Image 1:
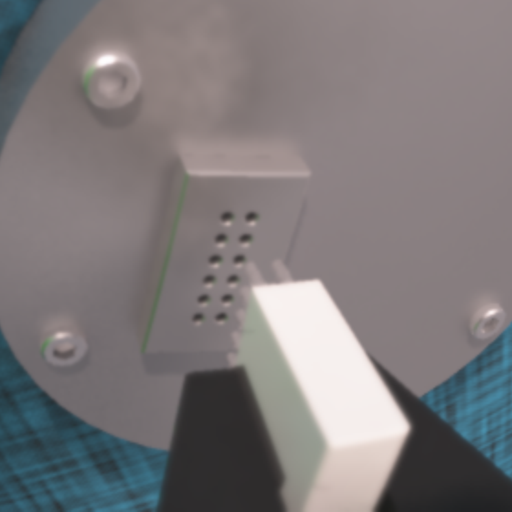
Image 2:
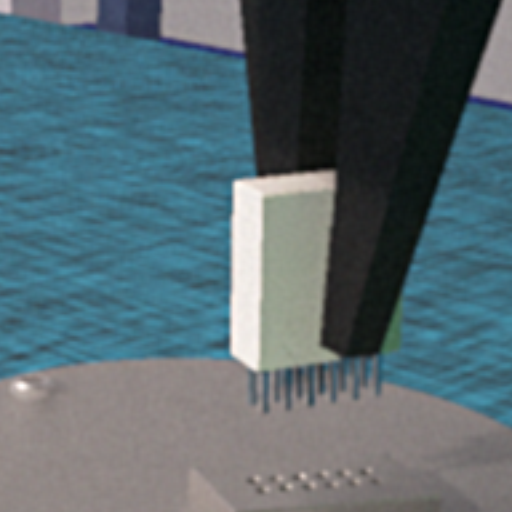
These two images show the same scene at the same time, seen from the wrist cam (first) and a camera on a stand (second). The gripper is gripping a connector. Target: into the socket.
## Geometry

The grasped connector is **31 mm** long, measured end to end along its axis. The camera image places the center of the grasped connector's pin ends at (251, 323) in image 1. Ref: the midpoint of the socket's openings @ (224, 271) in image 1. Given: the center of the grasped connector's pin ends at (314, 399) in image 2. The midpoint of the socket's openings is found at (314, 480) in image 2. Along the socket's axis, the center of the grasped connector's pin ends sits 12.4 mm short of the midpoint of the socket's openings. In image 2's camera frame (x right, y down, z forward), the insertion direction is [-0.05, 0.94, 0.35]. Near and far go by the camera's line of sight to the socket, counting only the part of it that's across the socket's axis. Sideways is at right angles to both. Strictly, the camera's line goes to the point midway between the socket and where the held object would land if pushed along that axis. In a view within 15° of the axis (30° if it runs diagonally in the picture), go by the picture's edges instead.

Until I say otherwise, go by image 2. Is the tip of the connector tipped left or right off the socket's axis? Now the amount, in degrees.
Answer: 3.0° right

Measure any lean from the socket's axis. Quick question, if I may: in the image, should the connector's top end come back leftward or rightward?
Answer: It should come back 3.0° rightward.

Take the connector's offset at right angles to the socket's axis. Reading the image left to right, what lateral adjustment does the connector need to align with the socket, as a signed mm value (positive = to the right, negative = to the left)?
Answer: +1 mm

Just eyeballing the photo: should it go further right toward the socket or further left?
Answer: It should go further right.

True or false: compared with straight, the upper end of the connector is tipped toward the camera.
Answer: True

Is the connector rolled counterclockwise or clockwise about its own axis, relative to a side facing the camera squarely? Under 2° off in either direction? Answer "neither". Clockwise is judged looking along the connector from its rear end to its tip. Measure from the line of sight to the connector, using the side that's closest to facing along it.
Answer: Counterclockwise

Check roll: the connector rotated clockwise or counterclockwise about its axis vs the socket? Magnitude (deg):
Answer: 4.6° counterclockwise

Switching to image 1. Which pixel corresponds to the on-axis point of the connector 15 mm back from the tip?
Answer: (289, 405)

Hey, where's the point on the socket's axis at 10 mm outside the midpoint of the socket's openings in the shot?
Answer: (244, 318)

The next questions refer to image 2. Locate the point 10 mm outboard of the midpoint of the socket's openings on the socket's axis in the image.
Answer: (321, 414)

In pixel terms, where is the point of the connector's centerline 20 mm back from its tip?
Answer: (319, 260)

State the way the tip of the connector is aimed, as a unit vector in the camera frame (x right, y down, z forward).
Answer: [0.00, 0.93, 0.37]

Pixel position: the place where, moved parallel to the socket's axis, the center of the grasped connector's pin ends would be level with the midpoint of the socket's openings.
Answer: (307, 481)

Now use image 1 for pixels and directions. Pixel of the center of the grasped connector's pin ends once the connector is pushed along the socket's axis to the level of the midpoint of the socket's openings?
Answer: (226, 263)

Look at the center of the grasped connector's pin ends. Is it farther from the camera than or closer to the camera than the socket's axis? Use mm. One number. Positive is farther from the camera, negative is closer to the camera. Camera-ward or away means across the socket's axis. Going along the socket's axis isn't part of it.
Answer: -1

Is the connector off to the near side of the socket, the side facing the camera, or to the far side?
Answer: near
